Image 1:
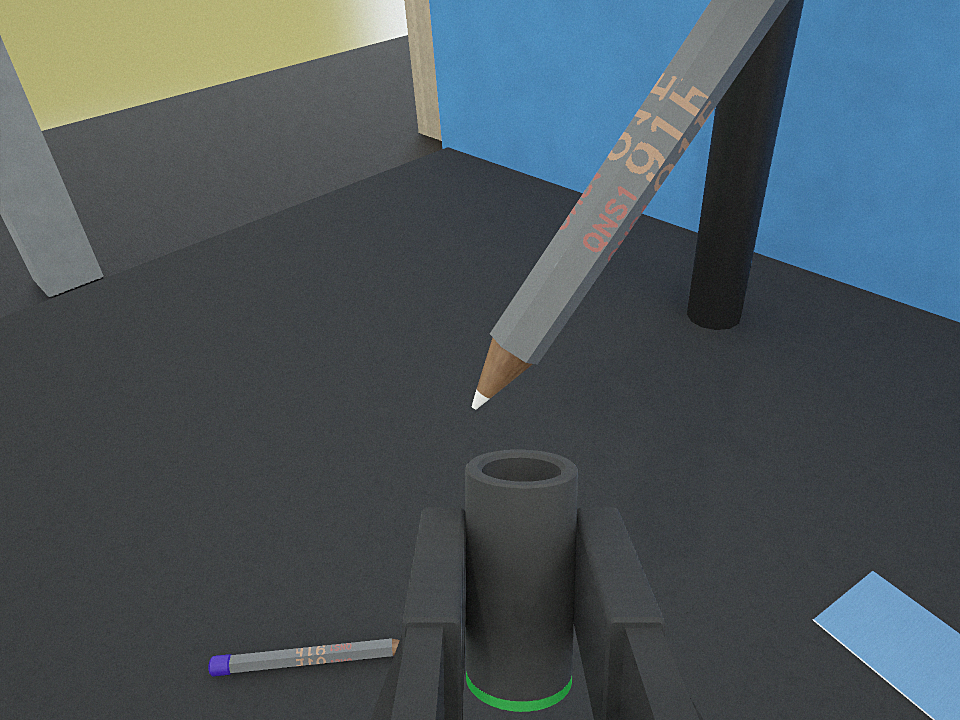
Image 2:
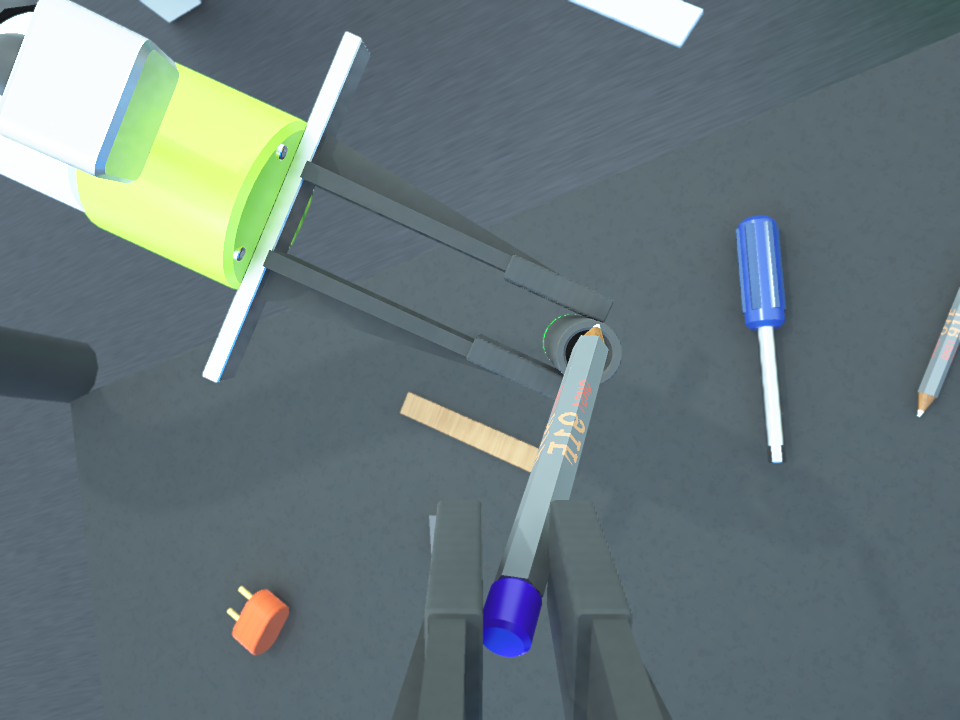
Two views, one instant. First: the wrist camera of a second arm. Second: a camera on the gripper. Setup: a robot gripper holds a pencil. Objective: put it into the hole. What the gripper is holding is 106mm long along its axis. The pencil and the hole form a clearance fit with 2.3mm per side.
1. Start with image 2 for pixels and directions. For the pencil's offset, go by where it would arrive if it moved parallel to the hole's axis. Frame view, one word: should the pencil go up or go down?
down
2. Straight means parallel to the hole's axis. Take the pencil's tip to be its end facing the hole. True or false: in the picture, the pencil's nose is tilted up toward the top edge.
True
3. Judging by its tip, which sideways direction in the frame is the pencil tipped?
Right
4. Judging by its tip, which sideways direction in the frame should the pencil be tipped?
Left
